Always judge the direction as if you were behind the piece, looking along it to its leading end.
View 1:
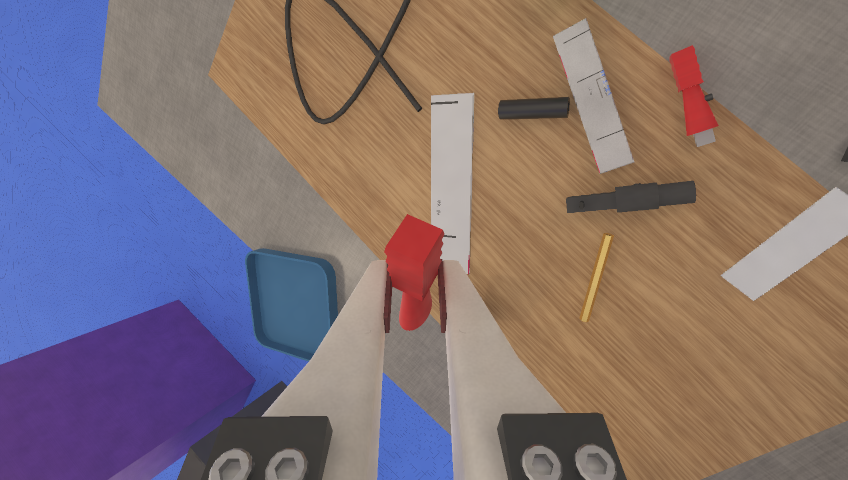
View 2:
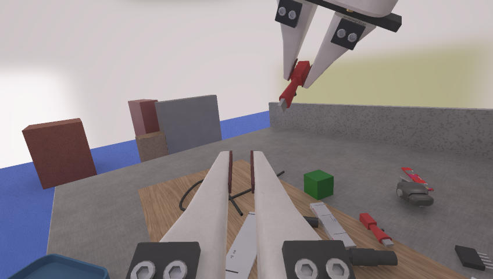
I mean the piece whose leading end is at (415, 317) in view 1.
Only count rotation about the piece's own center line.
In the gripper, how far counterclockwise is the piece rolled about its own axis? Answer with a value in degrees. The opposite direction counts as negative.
-28

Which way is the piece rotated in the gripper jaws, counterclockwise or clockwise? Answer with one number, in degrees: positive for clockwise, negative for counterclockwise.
28

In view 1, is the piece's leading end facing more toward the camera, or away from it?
away
